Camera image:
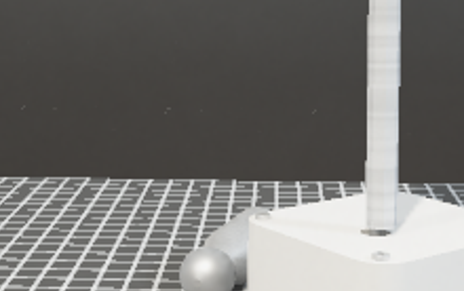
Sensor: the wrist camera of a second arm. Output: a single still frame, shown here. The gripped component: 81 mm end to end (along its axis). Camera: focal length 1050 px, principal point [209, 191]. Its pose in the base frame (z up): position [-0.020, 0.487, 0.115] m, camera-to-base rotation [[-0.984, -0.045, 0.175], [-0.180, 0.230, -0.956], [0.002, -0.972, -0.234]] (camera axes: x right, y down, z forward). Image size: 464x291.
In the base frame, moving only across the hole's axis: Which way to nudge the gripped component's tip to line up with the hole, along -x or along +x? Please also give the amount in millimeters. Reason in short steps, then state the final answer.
Move right ≈ -1.3 mm, along [-1.00, -0.02, 0.00]
Move to the far side ≈ 0.3 mm, along [0.02, -1.00, 0.00]
x: -1.3 × -1.0 + 0.3 × 0.02 = 1.3 mm
=> +x, 1.3 mm
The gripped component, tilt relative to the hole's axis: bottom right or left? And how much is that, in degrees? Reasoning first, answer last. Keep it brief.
Bottom at [381, 227]
50 mm back along its center line: [384, 42]
If it were straight, that would be at [388, 43]
The difference has a component of 4.7 px left
At about 3.84 px/mm, that's 4.7 / 3.84 = 1.2 mm
Its upper end leans asin(1.2 / 50) = 1° that way, so its bottom points right
=> right, 1°
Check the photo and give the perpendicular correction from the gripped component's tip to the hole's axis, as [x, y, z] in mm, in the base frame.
[1.3, -0.3, 0.0]
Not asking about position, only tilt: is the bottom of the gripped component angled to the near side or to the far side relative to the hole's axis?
near side
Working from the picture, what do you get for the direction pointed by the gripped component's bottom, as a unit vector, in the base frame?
[-0.03, 0.09, -1.00]
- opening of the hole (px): [375, 232]
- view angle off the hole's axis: 74°
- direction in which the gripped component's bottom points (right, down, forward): [0.01, 0.99, 0.14]
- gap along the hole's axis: 1.7 mm
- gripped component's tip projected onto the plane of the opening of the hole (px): [380, 232]
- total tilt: 5°
